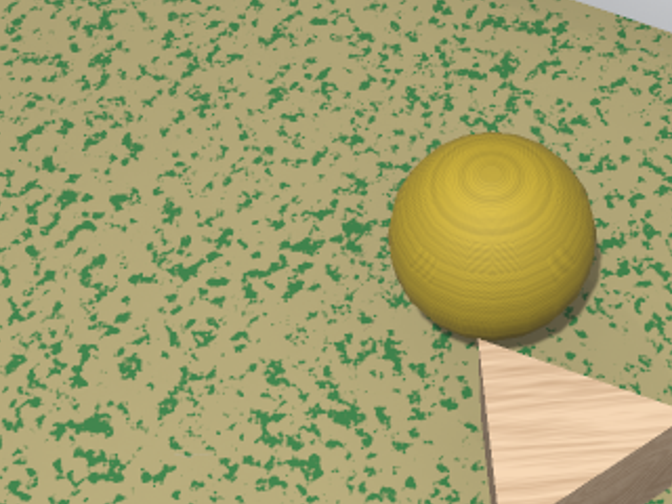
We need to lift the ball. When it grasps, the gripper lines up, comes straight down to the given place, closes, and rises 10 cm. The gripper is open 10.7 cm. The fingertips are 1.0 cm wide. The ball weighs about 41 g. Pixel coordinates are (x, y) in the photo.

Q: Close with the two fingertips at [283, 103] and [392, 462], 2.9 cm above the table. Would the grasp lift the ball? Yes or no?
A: No
